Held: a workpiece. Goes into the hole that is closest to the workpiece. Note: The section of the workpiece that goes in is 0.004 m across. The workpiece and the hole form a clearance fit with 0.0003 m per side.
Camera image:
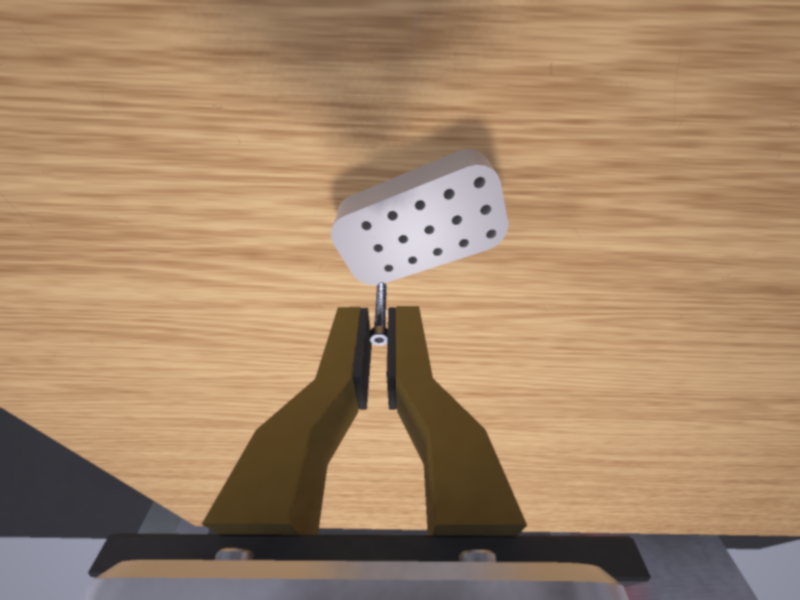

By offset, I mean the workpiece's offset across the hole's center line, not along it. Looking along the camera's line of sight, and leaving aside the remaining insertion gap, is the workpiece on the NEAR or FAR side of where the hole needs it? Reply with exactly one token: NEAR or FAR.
NEAR
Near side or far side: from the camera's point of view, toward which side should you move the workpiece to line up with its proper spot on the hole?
Far side
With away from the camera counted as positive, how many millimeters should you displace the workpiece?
3.0 mm
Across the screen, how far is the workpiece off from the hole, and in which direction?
2.6 mm to the right
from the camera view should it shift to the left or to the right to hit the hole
to the left
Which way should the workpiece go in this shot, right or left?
It should go left.
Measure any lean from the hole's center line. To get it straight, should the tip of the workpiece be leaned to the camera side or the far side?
Lean it 2° to the far side.
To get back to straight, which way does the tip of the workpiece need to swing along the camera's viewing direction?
Away from the camera
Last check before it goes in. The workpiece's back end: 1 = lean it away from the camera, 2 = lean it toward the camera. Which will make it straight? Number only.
2
